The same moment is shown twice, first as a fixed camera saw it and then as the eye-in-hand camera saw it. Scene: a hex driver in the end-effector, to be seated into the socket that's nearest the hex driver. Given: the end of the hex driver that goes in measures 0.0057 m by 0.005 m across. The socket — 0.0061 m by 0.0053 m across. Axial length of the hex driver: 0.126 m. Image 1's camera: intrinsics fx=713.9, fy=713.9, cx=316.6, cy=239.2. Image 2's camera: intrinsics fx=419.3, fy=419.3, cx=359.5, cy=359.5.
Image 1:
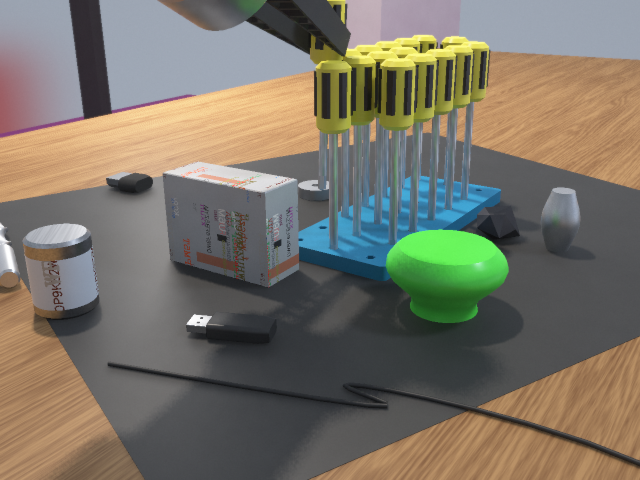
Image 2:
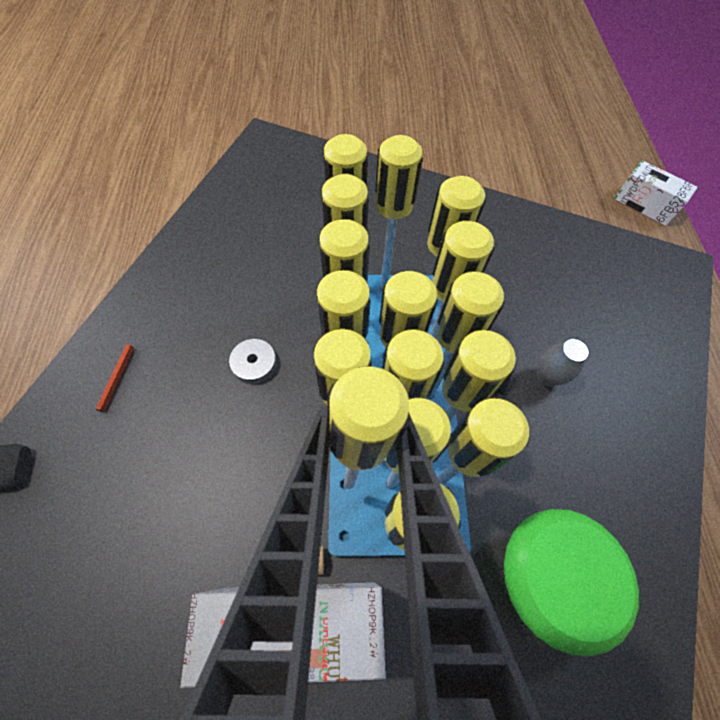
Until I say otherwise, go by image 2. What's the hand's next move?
Tilt the hex driver's top 2.6° left, pivoting on its bottom. Move the hex driver 2.9 mm left and 5.3 mm up in the image. Then push it straight in.
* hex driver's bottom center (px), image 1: (321, 188)
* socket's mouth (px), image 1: (323, 227)
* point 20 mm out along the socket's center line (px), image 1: (322, 200)
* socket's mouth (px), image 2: (344, 484)
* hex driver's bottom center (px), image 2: (349, 484)
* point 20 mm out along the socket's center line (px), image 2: (344, 477)
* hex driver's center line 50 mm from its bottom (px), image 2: (354, 463)
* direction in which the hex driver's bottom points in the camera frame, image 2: [-0.07, 0.44, 0.89]
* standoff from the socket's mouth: 30.2 mm
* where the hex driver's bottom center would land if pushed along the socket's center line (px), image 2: (349, 493)
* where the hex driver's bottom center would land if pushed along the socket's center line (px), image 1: (322, 230)
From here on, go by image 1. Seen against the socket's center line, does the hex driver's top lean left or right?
right
